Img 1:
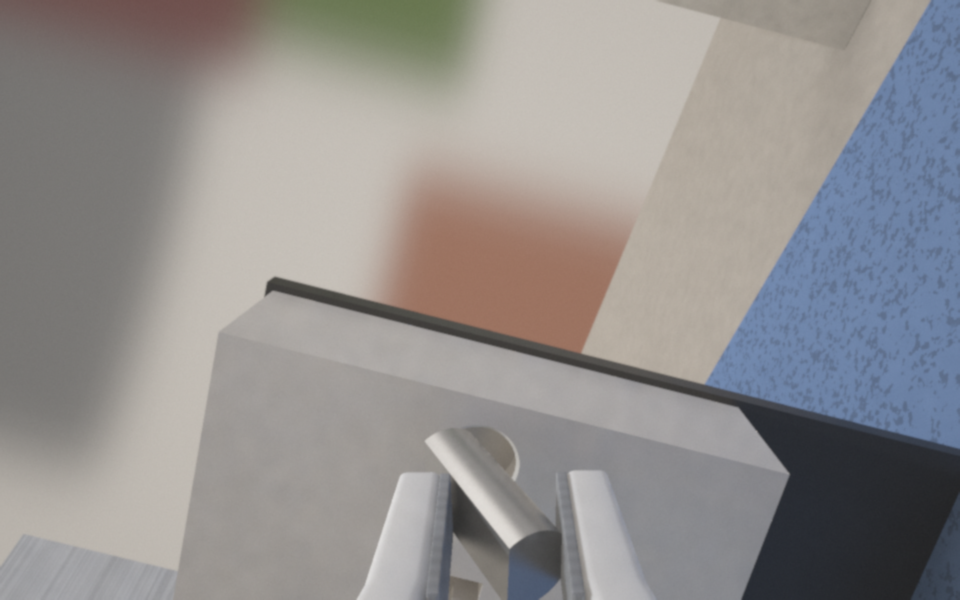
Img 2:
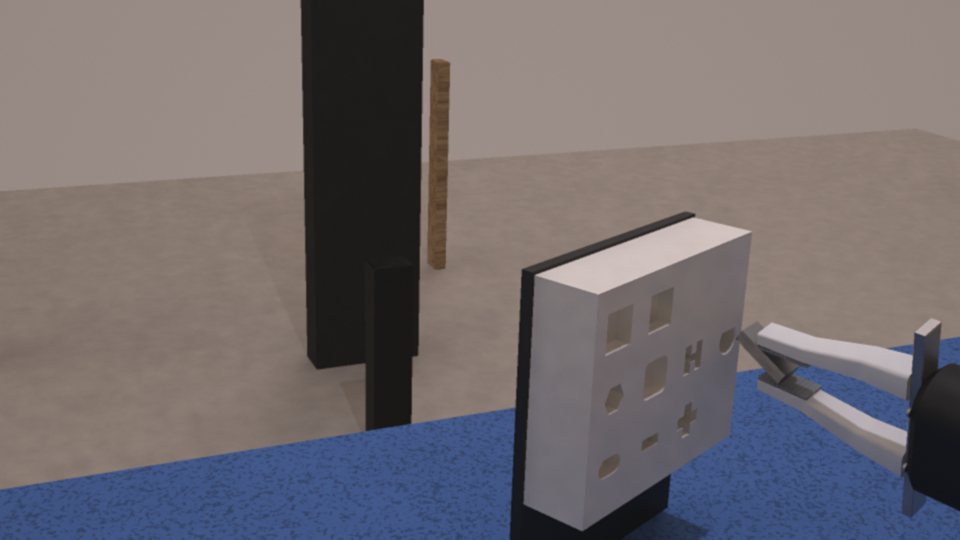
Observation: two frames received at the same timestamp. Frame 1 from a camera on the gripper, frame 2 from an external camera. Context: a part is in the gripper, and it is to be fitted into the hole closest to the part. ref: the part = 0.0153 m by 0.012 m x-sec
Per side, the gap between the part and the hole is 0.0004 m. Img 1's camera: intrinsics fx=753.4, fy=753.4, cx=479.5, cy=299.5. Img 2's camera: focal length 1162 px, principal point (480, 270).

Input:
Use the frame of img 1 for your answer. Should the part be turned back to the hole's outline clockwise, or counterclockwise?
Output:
clockwise

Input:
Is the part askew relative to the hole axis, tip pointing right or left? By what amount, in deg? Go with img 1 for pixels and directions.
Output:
Left, 31°

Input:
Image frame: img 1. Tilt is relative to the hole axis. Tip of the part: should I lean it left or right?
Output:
Right.

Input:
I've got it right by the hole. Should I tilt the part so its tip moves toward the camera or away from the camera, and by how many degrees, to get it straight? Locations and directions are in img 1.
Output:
Tip away from the camera, 6°

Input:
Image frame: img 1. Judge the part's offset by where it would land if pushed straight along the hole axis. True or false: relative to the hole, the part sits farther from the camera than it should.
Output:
False

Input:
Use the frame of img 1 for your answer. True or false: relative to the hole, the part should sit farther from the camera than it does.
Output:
True

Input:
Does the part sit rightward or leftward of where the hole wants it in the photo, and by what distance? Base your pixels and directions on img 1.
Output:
Leftward, 6.7 mm

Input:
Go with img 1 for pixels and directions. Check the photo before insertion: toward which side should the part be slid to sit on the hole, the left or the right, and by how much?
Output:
The right, 6.7 mm

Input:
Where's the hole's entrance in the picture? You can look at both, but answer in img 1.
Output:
(477, 463)

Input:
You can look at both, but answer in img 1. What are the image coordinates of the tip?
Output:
(445, 461)

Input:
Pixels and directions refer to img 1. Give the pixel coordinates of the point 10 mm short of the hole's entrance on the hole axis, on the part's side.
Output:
(475, 486)

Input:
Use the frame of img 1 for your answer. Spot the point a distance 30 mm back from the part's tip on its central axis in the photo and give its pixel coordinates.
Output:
(522, 558)

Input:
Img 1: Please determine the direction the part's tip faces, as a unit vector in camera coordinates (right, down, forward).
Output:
[-0.47, -0.37, 0.80]

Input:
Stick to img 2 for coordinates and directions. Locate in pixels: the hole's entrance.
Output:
(727, 339)

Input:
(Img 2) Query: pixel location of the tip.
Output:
(746, 330)

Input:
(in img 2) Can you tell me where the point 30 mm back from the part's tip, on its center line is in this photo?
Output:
(785, 371)

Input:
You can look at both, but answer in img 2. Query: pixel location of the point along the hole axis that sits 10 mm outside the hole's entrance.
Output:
(744, 344)

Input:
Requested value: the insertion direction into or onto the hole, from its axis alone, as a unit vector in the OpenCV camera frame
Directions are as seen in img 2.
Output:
[-0.75, -0.23, 0.61]

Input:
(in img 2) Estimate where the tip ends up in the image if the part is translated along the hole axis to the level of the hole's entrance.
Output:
(731, 325)

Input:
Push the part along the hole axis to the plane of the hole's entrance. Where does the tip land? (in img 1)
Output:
(448, 442)

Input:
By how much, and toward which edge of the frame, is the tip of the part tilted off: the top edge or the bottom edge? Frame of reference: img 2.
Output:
30° toward the top edge

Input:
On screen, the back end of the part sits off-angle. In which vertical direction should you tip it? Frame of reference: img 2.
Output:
Up
